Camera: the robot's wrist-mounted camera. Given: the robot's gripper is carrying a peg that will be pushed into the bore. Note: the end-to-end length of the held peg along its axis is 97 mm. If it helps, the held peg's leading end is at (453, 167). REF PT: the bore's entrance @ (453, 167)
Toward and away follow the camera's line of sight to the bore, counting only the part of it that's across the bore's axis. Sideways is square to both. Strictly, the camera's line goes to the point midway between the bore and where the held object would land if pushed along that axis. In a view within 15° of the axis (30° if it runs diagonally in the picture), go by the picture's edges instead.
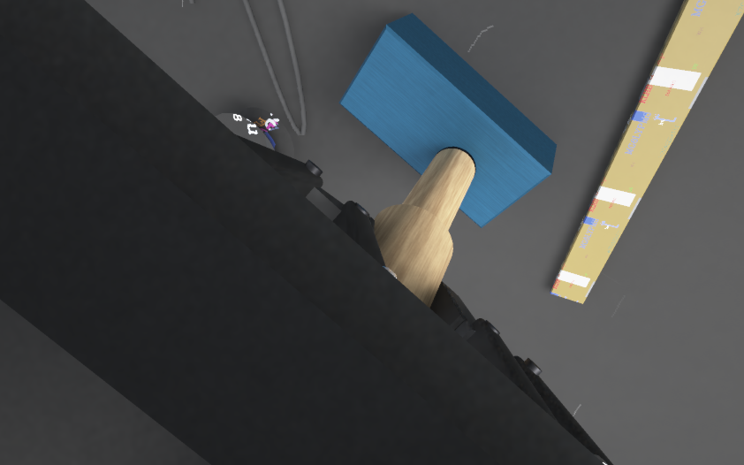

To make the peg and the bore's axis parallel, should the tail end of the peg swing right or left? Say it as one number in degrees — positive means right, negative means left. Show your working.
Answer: Leading end at (453, 167)
50 mm back along its center line: (420, 225)
If it were straight, that would be at (419, 224)
The difference has a component of 0.9 px right
At about 2.69 px/mm, that's 0.9 / 2.69 = 0.3 mm
Its tail end leans asin(0.3 / 50) = 0° that way
Answer: 0
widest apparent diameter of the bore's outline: 44 px
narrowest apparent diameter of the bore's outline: 39 px
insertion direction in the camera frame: [0.41, -0.55, 0.73]
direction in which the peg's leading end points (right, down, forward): [0.40, -0.55, 0.73]
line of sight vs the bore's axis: 29 degrees
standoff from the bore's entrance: 0.2 mm
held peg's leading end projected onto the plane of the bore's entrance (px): (453, 167)
